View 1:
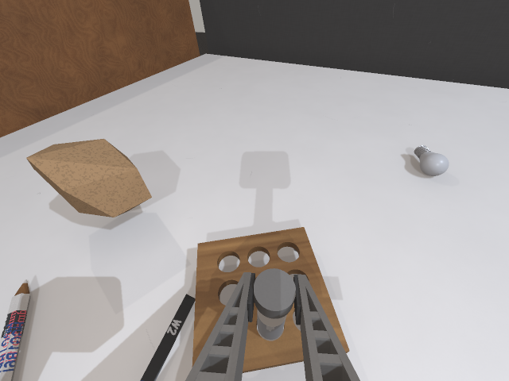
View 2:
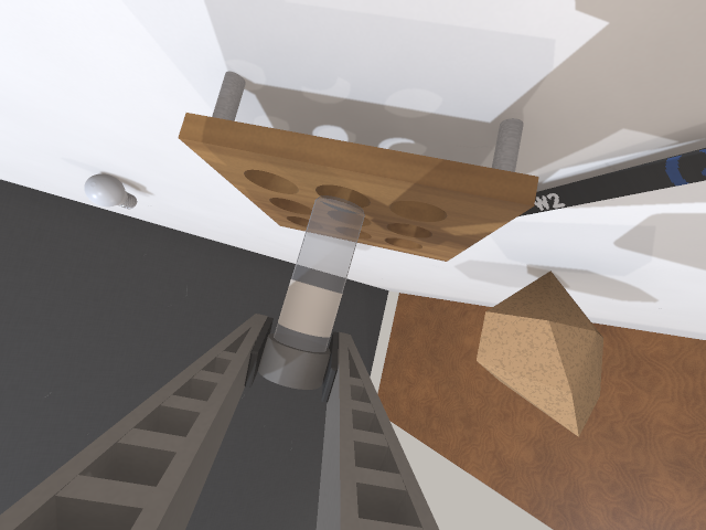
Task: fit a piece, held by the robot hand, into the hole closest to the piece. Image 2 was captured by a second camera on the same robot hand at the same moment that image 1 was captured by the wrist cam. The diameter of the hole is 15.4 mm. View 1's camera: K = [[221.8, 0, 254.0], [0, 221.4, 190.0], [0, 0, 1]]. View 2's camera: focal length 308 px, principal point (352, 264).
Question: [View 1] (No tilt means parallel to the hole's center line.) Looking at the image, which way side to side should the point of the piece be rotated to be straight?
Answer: Right
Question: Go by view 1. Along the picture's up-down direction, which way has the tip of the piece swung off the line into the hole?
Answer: Downward
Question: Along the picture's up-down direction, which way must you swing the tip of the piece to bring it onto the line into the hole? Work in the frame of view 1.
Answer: Upward
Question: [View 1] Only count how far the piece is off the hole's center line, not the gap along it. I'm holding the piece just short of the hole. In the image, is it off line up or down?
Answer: down
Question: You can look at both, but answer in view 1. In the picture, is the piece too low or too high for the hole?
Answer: It's too low in the picture.
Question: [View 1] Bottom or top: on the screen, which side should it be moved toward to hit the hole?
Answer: top
